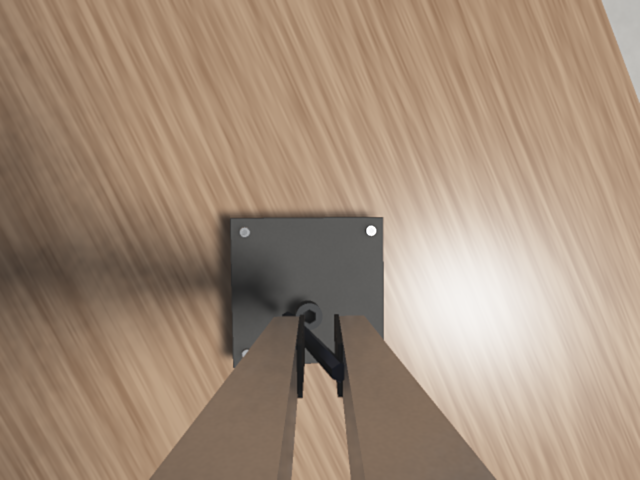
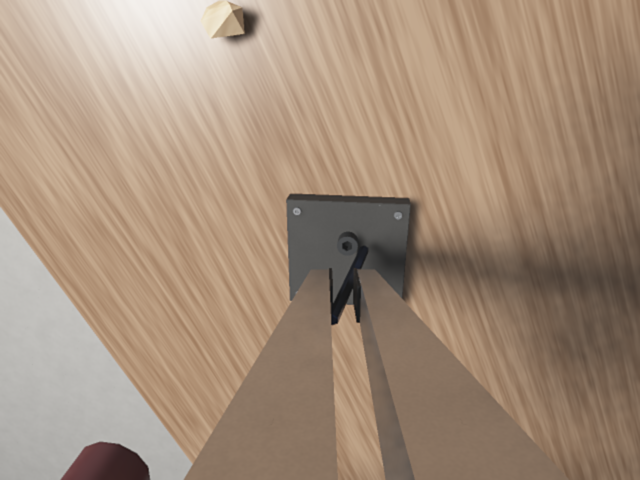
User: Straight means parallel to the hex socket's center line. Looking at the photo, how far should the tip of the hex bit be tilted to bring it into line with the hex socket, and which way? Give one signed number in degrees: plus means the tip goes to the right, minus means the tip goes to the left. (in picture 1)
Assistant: 9°
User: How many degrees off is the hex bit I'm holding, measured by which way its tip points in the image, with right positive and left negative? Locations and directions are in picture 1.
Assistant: -9°
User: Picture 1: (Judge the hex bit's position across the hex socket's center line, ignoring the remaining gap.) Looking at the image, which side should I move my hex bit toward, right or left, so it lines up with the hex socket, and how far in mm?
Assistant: Right, 8 mm
